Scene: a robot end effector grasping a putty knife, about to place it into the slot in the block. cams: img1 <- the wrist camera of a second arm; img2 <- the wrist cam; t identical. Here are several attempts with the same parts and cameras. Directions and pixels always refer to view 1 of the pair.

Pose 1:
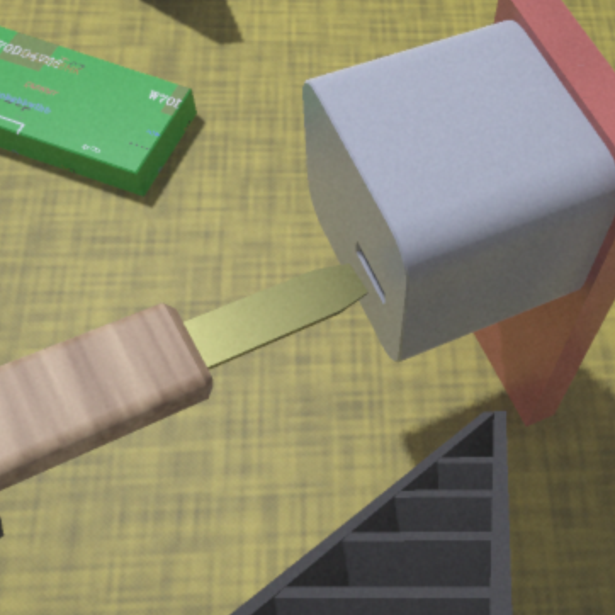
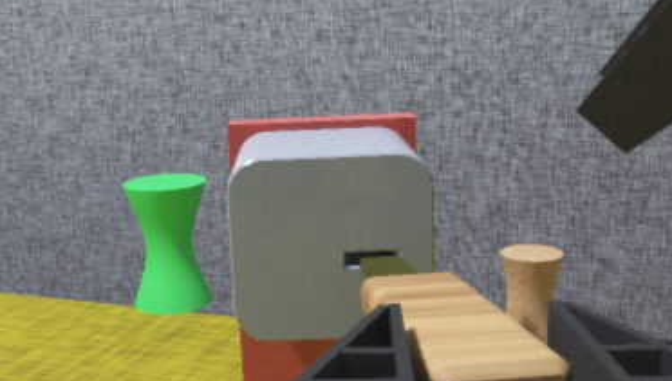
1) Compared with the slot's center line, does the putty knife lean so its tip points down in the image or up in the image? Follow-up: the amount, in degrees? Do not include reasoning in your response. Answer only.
Up, 2°
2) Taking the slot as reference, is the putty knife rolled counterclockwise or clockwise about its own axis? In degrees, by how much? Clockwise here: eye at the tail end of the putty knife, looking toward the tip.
0°
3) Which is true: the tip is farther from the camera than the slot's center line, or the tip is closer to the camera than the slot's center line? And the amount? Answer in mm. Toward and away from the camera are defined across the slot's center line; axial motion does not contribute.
Closer, 2 mm

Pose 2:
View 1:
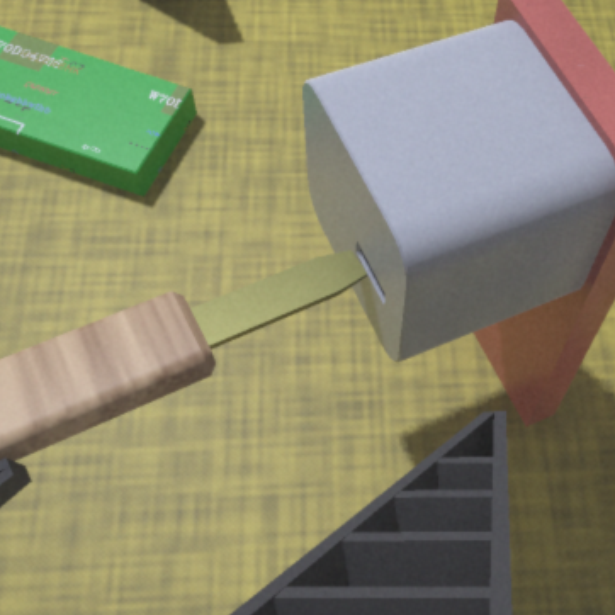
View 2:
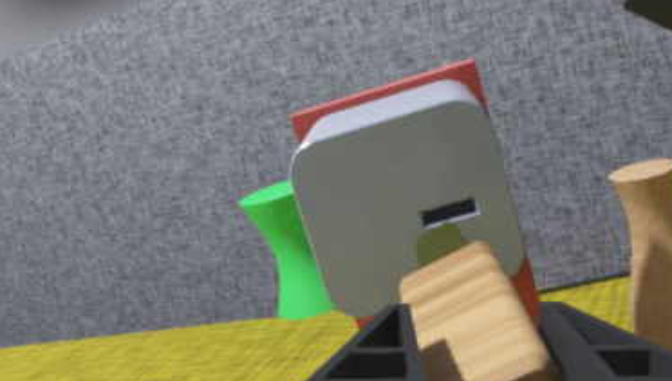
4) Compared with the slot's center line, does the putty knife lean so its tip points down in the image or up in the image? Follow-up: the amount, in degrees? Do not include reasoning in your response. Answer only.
Up, 2°
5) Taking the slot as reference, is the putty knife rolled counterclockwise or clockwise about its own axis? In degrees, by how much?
Counterclockwise, 12°
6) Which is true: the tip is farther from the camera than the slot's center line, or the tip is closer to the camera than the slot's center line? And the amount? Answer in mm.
Farther, 5 mm

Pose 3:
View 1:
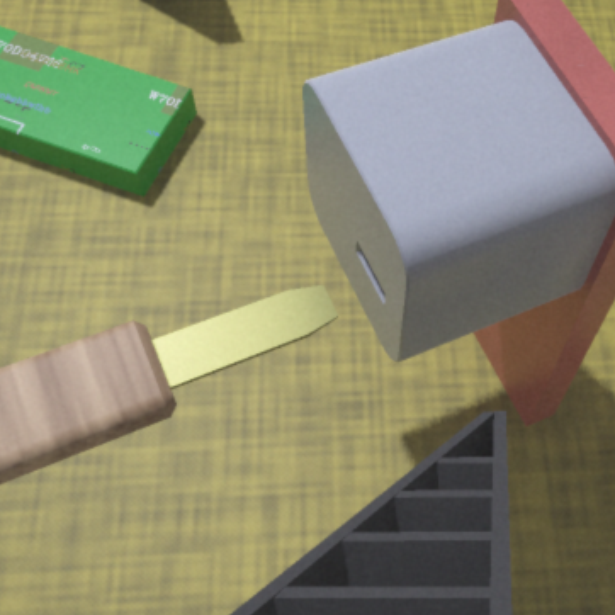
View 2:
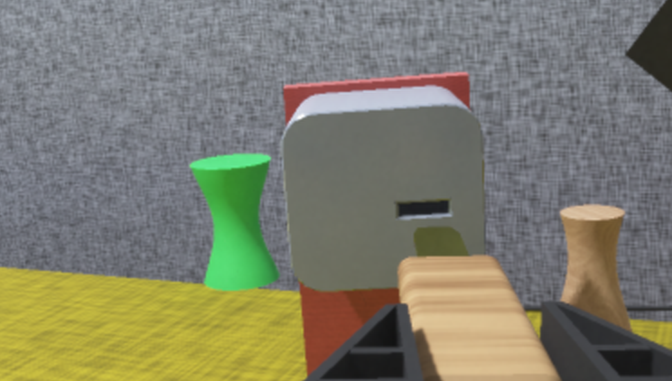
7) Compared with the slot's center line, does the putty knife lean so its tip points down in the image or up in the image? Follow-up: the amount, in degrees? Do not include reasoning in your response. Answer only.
0°
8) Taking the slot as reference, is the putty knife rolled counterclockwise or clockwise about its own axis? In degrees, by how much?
Clockwise, 2°
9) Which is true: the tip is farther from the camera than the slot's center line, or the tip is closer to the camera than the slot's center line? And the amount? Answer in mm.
Farther, 2 mm
